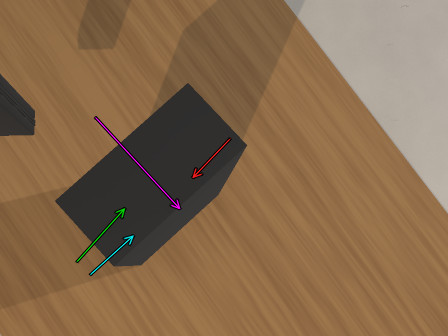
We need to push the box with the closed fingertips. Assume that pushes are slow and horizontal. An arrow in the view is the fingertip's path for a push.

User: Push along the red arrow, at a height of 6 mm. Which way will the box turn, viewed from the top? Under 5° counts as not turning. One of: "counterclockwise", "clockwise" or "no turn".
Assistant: no turn
